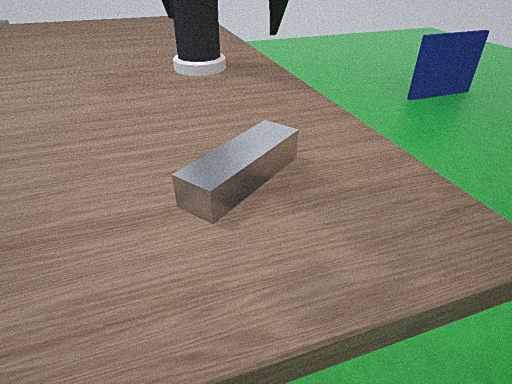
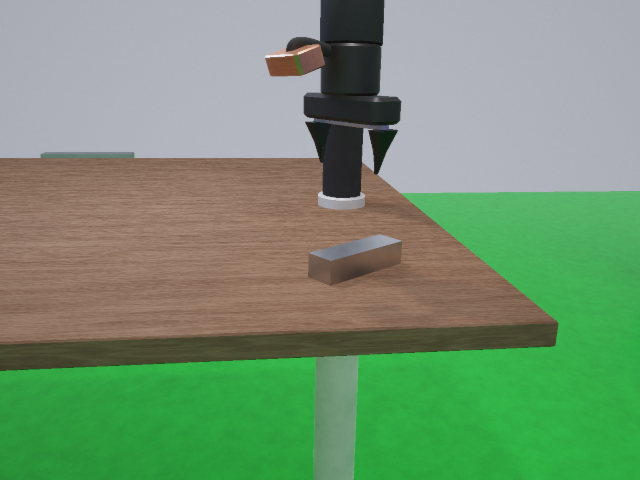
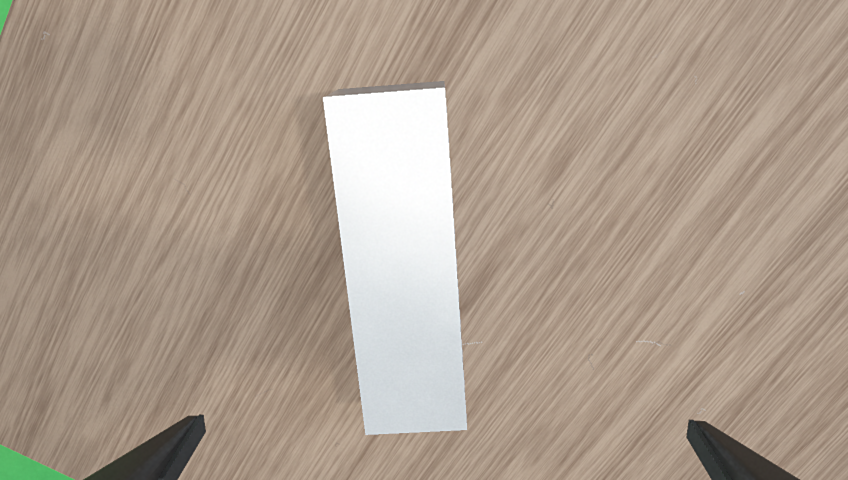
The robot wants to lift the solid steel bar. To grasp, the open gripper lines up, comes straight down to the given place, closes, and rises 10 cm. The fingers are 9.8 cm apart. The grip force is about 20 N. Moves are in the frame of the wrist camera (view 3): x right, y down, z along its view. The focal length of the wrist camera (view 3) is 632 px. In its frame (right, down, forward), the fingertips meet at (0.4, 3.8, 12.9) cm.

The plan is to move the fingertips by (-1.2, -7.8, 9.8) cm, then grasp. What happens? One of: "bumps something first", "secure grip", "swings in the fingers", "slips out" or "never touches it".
swings in the fingers

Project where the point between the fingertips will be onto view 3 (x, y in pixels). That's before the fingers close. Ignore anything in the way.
(402, 127)

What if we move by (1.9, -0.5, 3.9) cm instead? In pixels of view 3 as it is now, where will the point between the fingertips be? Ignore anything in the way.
(508, 364)

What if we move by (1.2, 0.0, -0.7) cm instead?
(505, 436)

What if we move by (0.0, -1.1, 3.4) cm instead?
(439, 343)

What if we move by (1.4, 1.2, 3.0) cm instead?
(495, 437)

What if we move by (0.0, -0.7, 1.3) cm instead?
(441, 377)

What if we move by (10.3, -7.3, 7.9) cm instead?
(748, 131)

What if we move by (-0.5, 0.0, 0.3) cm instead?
(420, 421)
